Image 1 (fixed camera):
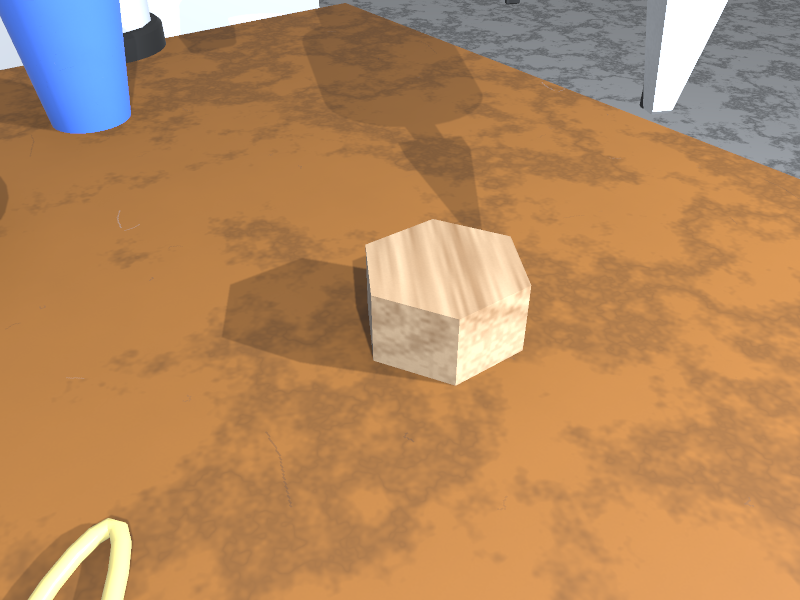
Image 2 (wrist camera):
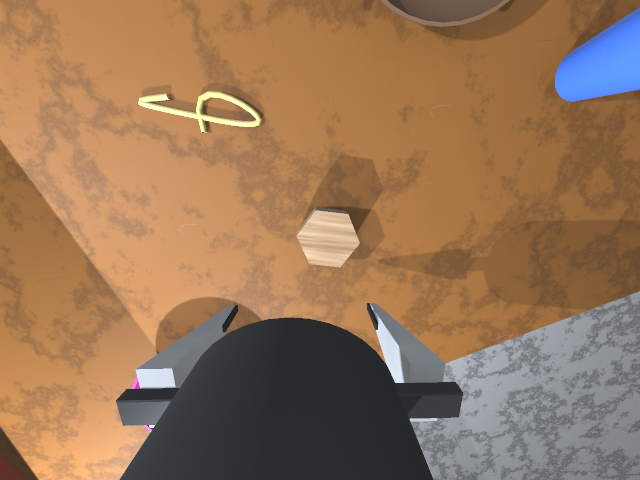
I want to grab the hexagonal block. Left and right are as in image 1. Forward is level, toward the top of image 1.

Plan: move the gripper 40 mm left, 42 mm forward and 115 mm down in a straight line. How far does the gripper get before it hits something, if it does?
About 99 mm
